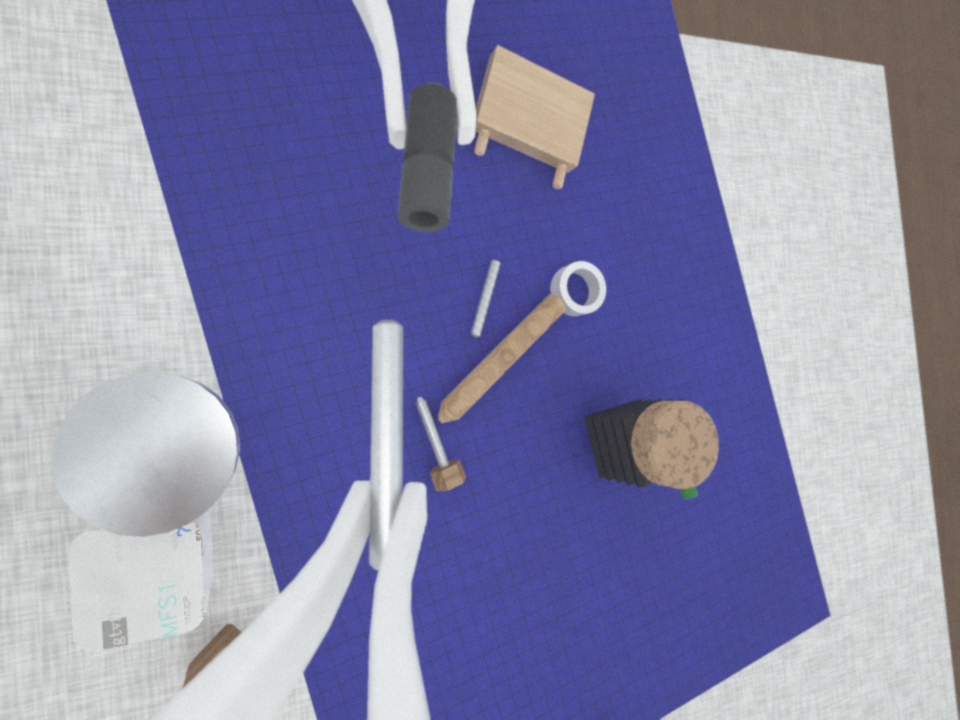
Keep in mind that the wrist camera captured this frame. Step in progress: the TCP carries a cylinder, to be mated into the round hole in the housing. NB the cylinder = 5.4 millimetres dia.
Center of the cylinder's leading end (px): (388, 322)
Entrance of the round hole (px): (423, 219)
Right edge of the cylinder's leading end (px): (398, 323)
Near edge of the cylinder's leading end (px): (388, 319)
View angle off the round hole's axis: 60 degrees
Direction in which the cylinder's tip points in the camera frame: [-0.03, -0.97, 0.23]
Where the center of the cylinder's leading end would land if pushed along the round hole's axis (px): (397, 230)
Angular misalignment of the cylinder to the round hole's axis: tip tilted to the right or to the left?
Left
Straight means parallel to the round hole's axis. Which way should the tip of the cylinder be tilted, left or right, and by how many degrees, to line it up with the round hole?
Right, 5 degrees
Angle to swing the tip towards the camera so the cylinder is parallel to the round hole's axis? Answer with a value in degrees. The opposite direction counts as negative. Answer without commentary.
-3
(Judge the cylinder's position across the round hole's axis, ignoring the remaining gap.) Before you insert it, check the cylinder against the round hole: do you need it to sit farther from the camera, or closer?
Closer
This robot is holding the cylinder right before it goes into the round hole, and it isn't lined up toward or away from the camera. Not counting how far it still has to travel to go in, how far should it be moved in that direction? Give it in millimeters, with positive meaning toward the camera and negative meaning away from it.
+5.6 mm
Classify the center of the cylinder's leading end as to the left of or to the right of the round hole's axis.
Left
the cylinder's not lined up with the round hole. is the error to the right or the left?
to the left
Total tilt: 5 degrees
